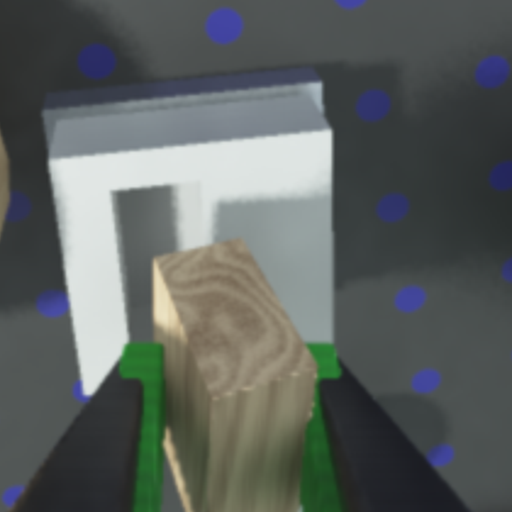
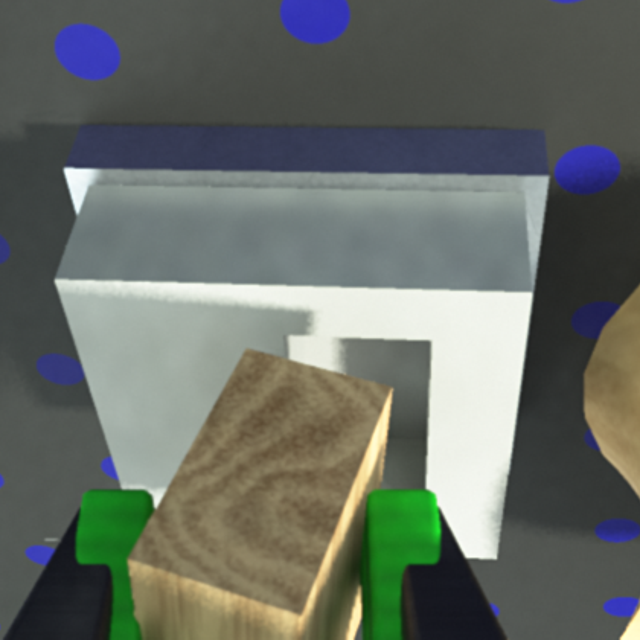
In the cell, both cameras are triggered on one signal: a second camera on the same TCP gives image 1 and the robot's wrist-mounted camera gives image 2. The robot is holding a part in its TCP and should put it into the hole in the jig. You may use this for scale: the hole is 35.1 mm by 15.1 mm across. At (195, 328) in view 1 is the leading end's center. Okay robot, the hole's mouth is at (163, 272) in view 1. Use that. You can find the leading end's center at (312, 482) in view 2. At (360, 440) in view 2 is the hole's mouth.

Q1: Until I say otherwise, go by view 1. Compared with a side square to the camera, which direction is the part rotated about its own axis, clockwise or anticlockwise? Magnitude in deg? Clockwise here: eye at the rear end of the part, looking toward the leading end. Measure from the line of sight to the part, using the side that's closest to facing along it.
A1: 18° clockwise

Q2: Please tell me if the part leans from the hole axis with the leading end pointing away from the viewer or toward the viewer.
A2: Toward

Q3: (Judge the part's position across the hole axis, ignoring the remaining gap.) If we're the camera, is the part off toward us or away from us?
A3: away from us

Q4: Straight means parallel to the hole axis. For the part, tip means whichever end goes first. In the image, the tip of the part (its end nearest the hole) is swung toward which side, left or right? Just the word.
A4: left

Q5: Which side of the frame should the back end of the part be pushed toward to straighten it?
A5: Left

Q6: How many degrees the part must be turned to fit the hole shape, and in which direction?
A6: 4° counterclockwise

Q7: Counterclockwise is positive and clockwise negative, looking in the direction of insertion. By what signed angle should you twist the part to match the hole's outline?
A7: +4°
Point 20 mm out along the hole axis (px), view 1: (171, 360)
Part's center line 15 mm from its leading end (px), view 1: (229, 405)
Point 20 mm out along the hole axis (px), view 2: (349, 604)
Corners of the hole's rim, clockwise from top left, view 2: (283, 335), (432, 340), (424, 526), (303, 520)
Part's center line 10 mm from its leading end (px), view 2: (279, 558)
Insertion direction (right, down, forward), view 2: [0.10, -0.71, 0.69]
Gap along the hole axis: 9.0 mm
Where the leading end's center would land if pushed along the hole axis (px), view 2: (319, 413)
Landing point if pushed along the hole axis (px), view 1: (191, 291)

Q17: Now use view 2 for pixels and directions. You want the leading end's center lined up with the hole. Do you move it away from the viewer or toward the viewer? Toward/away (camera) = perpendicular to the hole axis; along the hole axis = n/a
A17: Away
